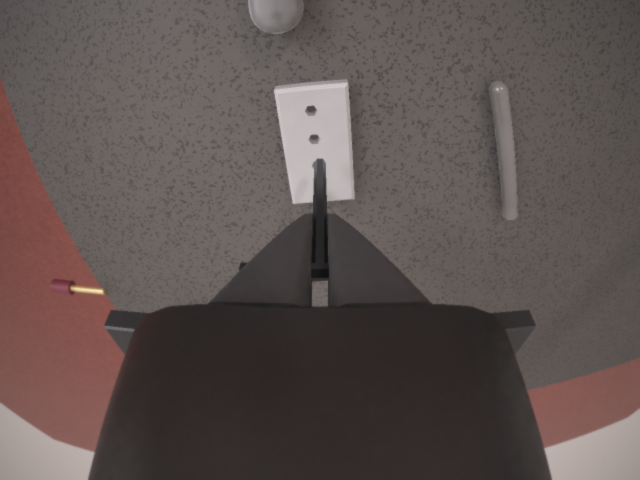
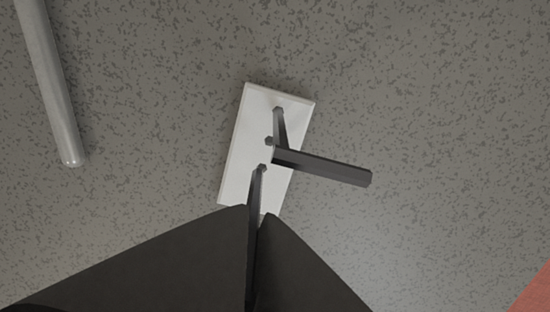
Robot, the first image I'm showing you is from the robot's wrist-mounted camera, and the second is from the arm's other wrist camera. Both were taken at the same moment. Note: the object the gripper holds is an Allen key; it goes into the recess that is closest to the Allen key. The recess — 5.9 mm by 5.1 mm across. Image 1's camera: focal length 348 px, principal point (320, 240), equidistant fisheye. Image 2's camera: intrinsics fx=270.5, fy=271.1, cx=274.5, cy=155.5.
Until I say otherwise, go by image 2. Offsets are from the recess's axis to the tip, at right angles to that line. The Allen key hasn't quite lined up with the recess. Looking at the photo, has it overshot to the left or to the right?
It has overshot to the left.
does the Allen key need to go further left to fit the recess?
no
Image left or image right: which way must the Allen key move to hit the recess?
Image right
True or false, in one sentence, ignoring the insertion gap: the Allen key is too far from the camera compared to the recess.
False, it is not too far from the camera.
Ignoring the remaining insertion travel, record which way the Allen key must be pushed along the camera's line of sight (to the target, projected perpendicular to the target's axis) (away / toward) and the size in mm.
Away, 5 mm
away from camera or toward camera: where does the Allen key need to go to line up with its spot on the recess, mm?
away from camera, 5 mm
